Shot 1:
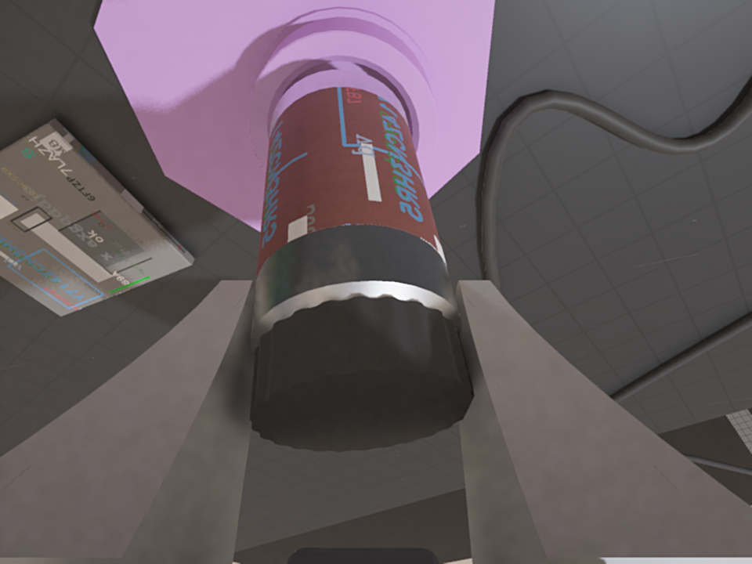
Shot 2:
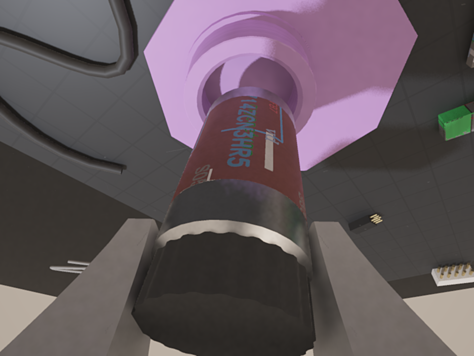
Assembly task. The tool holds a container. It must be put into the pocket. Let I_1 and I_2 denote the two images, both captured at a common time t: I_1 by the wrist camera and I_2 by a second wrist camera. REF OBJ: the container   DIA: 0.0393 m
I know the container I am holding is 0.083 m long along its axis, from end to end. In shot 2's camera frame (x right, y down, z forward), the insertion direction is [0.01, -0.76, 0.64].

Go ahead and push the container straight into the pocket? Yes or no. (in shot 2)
No. Swing the container's rear end 5° right and 9° away from the camera, pivoting on its leading end. Move the container 5.3 mm toward the camera. Then slide it straight in.

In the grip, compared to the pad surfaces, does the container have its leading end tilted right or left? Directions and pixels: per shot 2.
Right
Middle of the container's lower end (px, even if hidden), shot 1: (340, 134)
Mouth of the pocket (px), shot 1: (343, 138)
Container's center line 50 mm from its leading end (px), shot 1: (351, 266)
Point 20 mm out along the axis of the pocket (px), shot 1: (339, 169)
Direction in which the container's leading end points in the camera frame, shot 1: [-0.10, -0.79, 0.61]
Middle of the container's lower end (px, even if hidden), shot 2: (249, 128)
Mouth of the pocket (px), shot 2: (249, 106)
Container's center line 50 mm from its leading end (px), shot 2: (238, 212)
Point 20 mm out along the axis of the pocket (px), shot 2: (250, 135)
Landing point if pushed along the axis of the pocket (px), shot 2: (249, 115)
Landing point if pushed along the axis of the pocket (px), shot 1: (342, 122)
